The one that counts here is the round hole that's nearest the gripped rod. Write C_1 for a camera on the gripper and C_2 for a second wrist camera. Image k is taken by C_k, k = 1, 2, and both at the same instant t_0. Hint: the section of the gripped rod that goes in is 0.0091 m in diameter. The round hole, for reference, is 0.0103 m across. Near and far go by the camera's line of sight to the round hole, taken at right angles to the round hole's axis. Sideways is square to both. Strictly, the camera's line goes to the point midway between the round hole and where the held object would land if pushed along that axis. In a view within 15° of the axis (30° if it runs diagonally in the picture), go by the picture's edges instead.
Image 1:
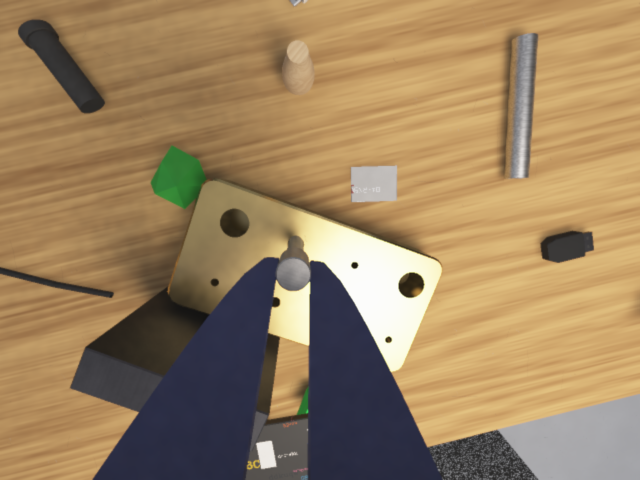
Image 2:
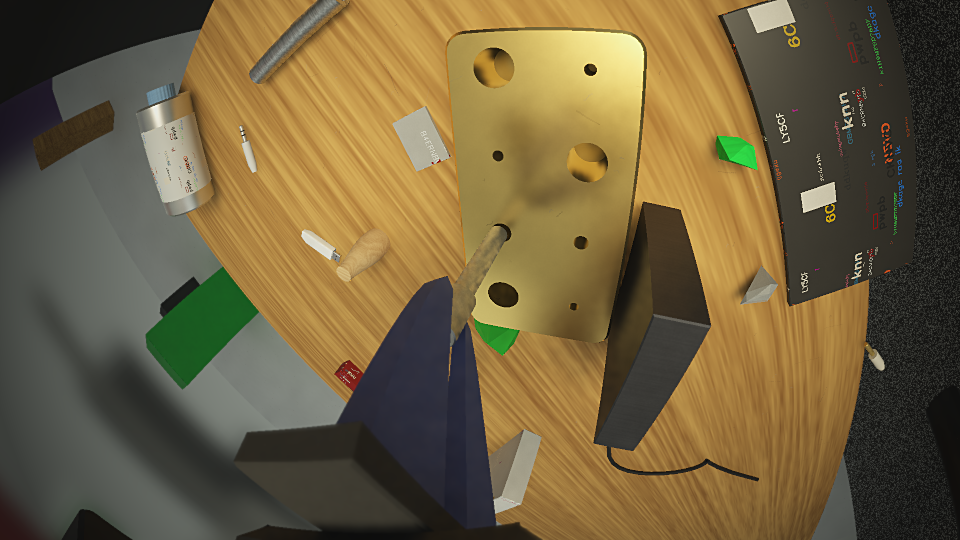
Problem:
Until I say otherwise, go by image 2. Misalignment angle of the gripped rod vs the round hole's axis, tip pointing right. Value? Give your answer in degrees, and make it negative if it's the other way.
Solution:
0.0
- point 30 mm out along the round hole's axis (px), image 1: (295, 254)
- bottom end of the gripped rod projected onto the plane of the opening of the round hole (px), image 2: (498, 233)

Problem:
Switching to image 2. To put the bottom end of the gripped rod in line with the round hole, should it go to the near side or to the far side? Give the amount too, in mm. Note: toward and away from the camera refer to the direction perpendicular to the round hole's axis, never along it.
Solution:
near side, 0.9 mm
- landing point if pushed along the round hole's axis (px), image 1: (296, 242)
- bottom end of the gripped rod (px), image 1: (296, 243)
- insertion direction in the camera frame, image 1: [-0.05, -0.14, 0.99]
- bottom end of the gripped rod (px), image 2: (498, 234)
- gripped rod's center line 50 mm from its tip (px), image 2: (459, 297)
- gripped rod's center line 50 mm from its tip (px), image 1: (294, 262)
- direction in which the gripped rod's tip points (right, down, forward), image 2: [0.33, -0.56, 0.76]
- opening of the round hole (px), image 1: (295, 244)

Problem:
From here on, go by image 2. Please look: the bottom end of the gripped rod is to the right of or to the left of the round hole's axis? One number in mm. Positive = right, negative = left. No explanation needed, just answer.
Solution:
-0.9

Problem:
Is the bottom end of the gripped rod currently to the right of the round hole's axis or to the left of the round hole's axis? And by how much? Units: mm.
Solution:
left, 0.9 mm
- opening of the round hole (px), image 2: (501, 232)

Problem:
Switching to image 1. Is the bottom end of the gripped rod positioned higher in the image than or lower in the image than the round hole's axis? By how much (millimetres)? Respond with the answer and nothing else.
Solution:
higher, 1.2 mm

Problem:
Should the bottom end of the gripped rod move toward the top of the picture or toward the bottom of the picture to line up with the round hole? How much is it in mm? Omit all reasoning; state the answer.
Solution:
down, 1.2 mm
